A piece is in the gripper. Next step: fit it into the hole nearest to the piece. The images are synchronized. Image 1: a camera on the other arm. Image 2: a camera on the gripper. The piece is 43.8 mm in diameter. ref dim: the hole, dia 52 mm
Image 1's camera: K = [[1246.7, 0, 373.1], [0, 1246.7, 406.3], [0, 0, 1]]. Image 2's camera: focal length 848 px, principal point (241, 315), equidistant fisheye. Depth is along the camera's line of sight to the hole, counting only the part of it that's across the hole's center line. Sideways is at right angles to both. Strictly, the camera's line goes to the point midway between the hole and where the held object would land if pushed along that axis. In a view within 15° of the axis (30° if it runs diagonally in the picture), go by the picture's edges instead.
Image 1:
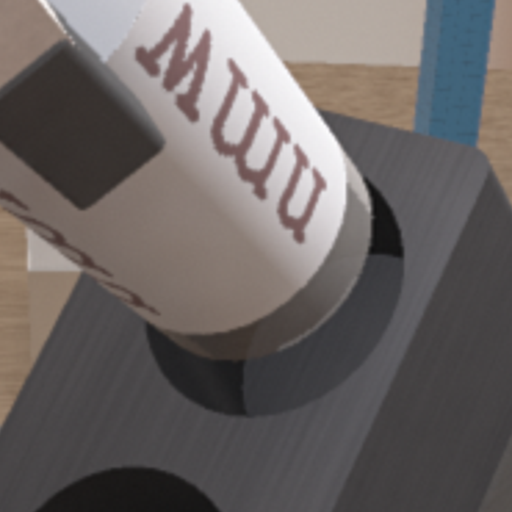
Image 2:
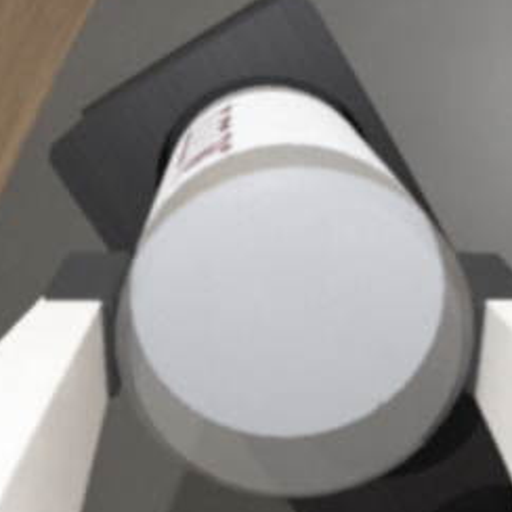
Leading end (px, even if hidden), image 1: (257, 248)
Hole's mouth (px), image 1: (269, 282)
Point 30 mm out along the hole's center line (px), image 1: (192, 205)
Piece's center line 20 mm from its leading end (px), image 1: (205, 193)
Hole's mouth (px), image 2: (266, 185)
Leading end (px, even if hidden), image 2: (268, 183)
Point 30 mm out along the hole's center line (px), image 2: (271, 218)
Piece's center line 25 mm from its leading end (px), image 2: (273, 210)
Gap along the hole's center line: 10.5 mm
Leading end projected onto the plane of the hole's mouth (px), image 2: (266, 173)
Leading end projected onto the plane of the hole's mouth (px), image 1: (282, 273)

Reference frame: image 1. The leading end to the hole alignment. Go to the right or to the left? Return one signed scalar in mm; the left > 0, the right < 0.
2.8

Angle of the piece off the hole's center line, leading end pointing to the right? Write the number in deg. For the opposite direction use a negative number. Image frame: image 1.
-0.2

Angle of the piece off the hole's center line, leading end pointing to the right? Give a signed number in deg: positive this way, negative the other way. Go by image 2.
0.1

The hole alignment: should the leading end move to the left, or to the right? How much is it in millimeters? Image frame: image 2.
0.1 mm left
